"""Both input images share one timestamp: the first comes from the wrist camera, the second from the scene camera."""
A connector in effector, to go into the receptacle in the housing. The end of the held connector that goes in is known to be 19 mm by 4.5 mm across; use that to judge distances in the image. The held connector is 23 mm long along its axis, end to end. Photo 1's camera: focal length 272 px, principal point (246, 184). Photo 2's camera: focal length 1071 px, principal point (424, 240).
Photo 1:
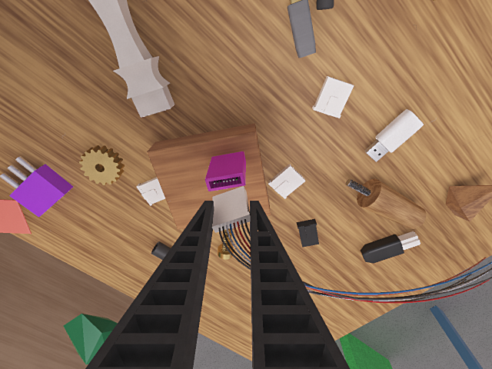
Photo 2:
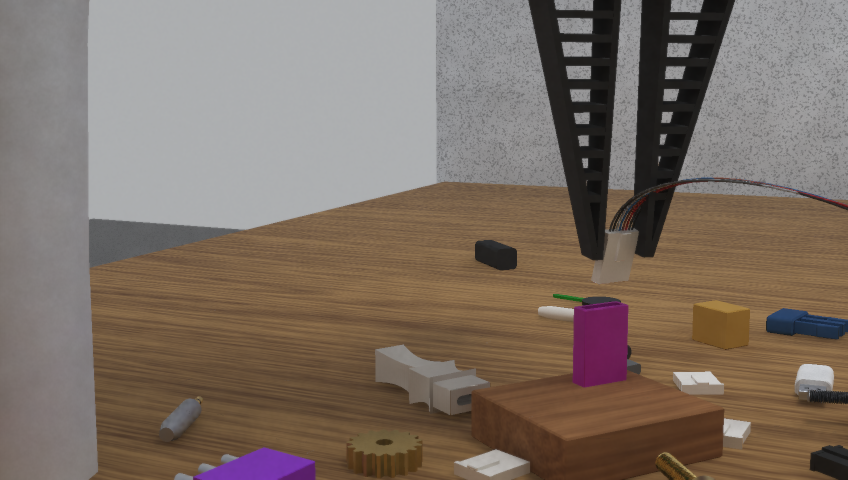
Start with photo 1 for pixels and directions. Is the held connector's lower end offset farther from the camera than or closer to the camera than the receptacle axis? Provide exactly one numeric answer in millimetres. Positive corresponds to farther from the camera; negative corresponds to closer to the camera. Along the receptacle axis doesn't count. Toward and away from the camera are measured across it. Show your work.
Photo 1: leading end at (229, 193), receptacle at (225, 182)
Photo 2: leading end at (609, 281), receptacle at (601, 305)
Let g be the gap along the axis, d the offset away from photo 1's camera, and s the offset to the right in photo 1
s ≈ 3.4 mm
In photo 1 it looks 5.9 mm out along the axis: 0.48 g + 0.87 d - 0.02 s = 5.9
In photo 2 it looks 10.8 mm out along the axis: 0.98 g - 0.21 d + 0.07 s = 10.8
Solving: g = 11.0 mm, d = 0.8 mm
Answer: 0.8
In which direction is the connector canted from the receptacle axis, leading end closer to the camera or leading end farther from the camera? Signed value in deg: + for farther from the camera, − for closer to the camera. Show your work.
Leading end at (229, 193)
20 mm back along its center line: (231, 219)
If it were straight, that would be at (227, 213)
The difference has a component of 5.0 px farther from the camera
At about 1.59 px/mm, that's 5.0 / 1.59 = 3.1 mm
Its rear end leans asin(3.1 / 20) = 9° that way, so its leading end points closer to the camera
Answer: -9
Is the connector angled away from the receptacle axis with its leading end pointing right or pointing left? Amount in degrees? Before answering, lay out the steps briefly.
Leading end at (229, 193)
20 mm back along its center line: (231, 219)
If it were straight, that would be at (227, 213)
The difference has a component of 5.5 px right
At about 1.95 px/mm, that's 5.5 / 1.95 = 2.8 mm
Its rear end leans asin(2.8 / 20) = 8° that way, so its leading end points left
Answer: left, 8°
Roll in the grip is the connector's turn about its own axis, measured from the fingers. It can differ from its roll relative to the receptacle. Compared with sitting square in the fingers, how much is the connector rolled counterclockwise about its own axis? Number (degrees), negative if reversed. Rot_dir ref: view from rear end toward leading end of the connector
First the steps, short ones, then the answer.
Across its leading end, its midline runs from (214, 198) to (245, 188)
Square in the fingers, that would run from (212, 194) to (246, 192)
So it's rolled about 20° counterclockwise
Answer: 20
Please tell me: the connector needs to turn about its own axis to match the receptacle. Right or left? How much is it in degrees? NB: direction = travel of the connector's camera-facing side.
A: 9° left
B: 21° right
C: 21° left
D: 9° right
D
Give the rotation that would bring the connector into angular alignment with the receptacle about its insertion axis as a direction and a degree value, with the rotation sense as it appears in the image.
clockwise 9 deg
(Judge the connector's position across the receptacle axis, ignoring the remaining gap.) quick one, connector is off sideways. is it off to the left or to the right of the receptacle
to the right
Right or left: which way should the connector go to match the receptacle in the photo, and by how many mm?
Left, 3.4 mm
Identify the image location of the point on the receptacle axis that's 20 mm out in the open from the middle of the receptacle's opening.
(222, 200)
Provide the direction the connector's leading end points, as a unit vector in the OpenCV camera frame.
[-0.10, -0.63, 0.77]
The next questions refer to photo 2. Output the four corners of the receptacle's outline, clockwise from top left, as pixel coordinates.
(579, 307), (615, 302), (622, 304), (586, 309)
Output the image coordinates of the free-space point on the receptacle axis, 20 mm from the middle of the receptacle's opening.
(602, 260)
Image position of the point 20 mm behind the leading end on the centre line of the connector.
(619, 237)
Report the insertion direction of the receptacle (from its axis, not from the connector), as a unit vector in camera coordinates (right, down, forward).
[0.01, 0.99, 0.16]
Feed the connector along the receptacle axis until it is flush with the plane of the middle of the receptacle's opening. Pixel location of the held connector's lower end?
(609, 305)
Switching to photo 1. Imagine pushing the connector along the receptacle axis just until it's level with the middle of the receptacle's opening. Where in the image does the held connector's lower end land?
(230, 184)
